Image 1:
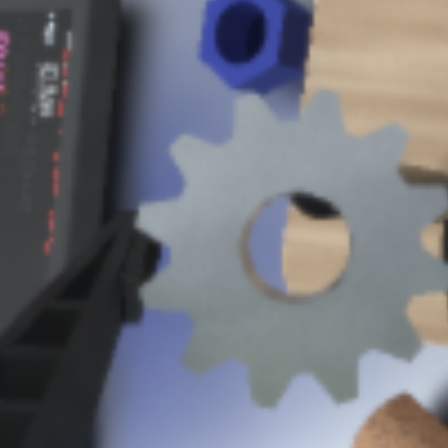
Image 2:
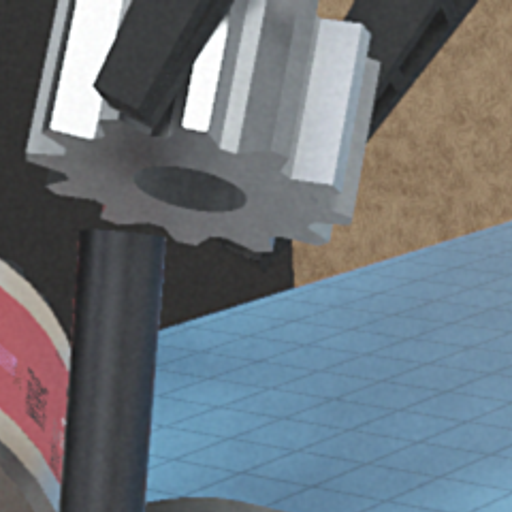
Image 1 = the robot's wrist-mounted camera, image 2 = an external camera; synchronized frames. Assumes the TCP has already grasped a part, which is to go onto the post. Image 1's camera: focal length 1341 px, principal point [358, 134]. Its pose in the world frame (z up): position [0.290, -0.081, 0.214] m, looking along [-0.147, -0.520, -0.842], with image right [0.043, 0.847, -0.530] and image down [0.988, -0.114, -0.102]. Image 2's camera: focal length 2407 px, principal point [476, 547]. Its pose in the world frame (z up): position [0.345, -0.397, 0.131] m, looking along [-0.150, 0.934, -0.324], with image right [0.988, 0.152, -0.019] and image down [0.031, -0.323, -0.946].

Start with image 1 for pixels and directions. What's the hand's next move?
Swing the part's back end 16.7° away from the camera, pivoting on its leading end. Move the part 7.2 mm up in the image. Then slide it straight on.
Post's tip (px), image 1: [321, 182]
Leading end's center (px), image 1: [299, 243]
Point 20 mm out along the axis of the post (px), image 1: [264, 175]
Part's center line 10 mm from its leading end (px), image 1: [297, 246]
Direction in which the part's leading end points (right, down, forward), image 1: [-0.02, 0.06, 1.00]
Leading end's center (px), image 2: [190, 189]
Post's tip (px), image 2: [122, 234]
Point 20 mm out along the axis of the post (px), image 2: [137, 33]
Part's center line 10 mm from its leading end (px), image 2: [208, 96]
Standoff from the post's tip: 4.8 mm
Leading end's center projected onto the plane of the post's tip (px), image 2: [186, 238]
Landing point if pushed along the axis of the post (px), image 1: [312, 243]
